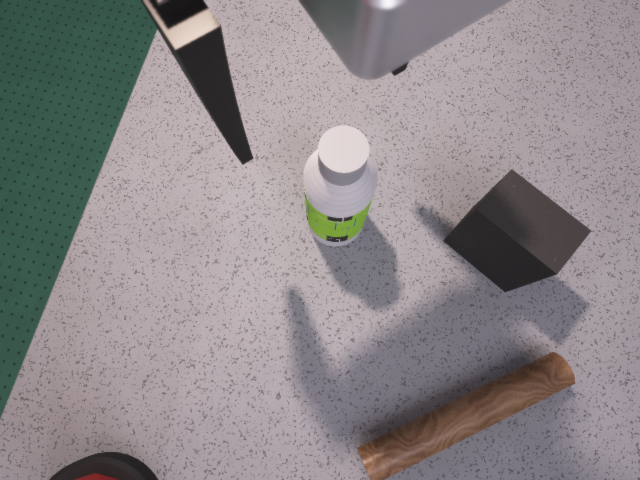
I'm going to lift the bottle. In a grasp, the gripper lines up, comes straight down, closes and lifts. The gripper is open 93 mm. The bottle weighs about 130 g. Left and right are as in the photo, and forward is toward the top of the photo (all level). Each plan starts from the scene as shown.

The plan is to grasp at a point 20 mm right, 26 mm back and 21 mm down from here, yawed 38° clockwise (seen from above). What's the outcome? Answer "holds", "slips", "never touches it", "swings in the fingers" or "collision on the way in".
holds

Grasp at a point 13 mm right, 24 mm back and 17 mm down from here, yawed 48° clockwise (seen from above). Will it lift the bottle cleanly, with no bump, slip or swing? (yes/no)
yes

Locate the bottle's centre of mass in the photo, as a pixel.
(338, 195)

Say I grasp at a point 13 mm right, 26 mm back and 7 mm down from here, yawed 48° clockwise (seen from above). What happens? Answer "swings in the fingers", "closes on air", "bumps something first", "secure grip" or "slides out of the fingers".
secure grip

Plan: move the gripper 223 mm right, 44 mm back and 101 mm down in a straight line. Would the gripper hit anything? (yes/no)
yes

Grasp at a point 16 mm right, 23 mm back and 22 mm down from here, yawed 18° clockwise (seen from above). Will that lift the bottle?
Yes.

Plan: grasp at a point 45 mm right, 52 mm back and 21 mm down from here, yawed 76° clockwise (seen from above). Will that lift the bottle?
No.

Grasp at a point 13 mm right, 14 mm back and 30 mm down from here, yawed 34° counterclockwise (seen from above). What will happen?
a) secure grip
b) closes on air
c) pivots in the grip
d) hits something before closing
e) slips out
a

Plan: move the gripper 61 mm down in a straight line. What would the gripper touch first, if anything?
Nothing

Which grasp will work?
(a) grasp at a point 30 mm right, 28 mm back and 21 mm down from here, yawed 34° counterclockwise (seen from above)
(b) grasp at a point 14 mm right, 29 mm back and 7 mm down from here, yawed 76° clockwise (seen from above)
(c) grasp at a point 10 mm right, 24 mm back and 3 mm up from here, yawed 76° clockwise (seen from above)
(b)
